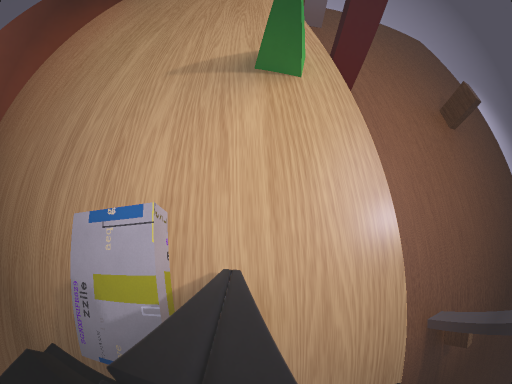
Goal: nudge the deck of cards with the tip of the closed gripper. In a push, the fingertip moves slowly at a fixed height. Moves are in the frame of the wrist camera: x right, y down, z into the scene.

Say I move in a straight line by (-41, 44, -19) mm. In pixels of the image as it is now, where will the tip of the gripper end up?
(157, 347)

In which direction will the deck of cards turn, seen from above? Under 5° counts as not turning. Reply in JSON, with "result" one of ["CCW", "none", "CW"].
{"result": "CW"}

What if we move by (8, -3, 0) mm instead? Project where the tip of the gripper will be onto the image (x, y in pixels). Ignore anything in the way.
(247, 267)

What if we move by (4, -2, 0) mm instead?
(240, 268)

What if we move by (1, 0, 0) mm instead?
(234, 273)
